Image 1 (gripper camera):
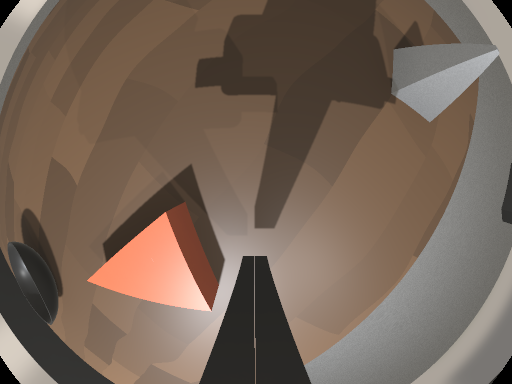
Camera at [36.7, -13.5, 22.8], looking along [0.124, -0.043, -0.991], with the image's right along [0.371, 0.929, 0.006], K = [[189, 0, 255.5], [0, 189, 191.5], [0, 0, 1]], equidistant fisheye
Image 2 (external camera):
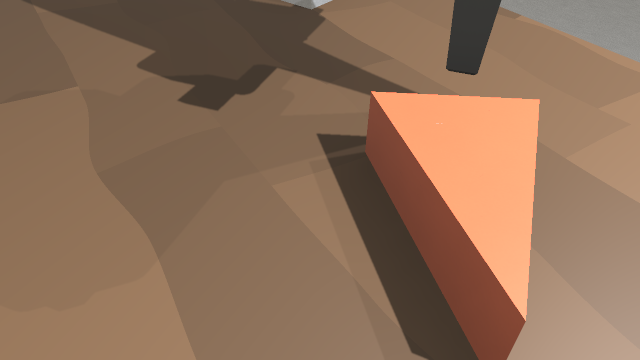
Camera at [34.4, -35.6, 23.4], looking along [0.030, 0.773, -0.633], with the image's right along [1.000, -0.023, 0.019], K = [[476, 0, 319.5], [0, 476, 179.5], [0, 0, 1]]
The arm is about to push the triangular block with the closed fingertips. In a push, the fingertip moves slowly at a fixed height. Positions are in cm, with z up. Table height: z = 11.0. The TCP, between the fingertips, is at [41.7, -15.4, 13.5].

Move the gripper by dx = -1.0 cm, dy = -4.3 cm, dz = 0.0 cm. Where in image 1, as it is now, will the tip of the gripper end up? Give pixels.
[181, 271]

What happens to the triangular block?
It slides along with almost no turn.
